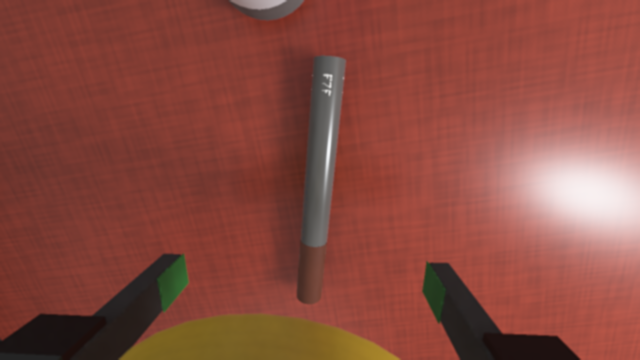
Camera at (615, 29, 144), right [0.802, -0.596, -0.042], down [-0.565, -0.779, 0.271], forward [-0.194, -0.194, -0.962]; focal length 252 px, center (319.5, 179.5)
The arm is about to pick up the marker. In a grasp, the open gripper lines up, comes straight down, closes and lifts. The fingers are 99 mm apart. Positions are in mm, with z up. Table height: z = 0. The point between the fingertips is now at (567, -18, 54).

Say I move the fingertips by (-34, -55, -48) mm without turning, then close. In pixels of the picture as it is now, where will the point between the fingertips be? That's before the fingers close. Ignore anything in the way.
(321, 310)

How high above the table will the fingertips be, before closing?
6 mm

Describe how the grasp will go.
The fingers miss it, and close on air.

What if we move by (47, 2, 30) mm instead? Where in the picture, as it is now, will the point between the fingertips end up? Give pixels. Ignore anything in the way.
(427, 248)

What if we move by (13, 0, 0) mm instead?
(327, 256)

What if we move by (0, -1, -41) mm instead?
(312, 229)

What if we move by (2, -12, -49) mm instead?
(326, 234)

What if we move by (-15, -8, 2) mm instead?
(286, 304)

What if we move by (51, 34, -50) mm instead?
(349, 123)

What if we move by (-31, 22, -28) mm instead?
(237, 239)

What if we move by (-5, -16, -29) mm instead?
(319, 264)
